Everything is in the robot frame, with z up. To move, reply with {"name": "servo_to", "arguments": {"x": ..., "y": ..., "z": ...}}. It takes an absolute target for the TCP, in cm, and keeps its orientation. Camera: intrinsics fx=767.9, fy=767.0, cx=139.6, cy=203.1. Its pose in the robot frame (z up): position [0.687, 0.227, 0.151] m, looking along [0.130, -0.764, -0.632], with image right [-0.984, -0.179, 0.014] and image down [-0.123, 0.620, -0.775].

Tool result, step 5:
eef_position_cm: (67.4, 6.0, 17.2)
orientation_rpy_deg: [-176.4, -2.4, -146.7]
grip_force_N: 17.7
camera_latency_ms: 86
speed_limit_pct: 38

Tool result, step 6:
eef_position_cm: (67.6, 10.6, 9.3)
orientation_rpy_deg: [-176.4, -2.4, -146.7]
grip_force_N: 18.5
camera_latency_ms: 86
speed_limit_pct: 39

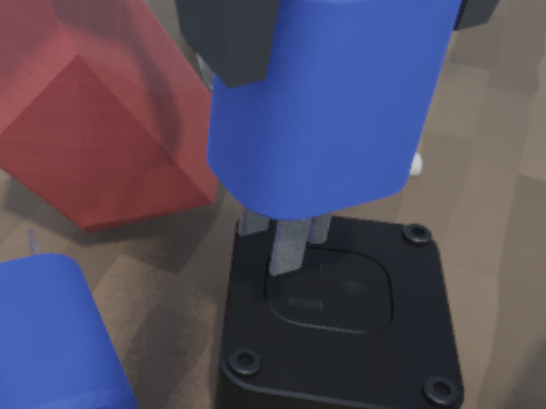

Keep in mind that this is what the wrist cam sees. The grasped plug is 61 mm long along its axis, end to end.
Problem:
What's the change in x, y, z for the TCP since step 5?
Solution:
(0.2, 4.6, -7.9)
